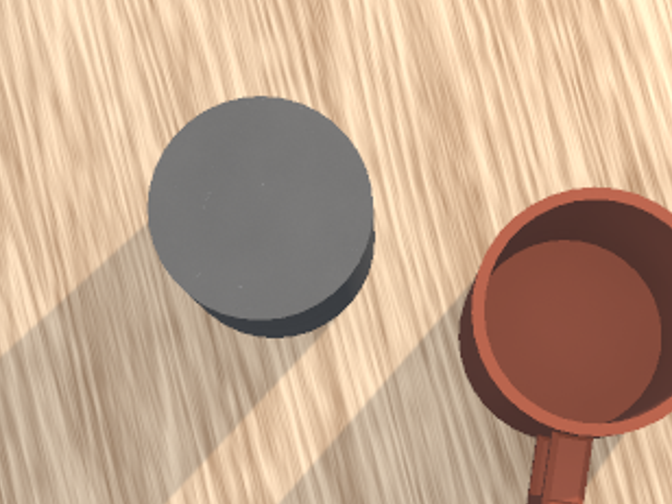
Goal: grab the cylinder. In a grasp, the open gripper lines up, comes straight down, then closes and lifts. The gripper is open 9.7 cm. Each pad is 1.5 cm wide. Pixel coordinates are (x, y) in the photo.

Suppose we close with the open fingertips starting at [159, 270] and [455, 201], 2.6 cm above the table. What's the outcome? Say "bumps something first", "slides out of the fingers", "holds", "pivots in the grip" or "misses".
holds
